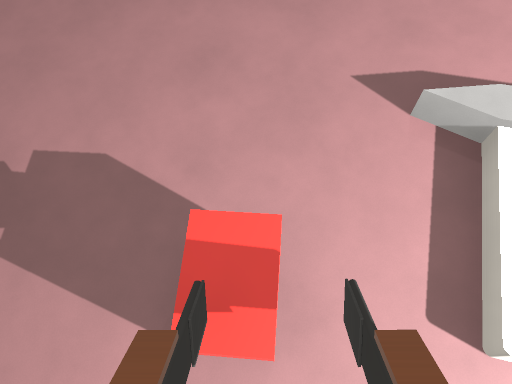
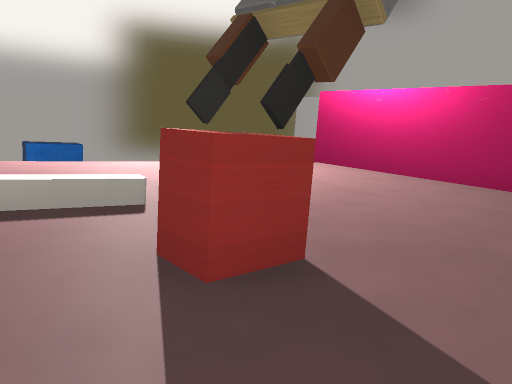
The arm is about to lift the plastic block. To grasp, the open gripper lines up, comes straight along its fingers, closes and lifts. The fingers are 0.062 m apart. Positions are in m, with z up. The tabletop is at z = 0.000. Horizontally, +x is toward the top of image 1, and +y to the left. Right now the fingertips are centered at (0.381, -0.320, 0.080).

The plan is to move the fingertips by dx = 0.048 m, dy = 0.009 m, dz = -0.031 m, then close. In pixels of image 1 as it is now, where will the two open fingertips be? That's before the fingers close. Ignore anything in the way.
(204, 223) and (312, 221)

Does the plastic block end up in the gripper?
No

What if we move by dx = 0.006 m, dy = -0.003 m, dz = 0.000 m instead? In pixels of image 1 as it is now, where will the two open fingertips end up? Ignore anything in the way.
(213, 286) and (349, 285)

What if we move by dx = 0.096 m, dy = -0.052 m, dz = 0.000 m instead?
(309, 121) and (423, 118)
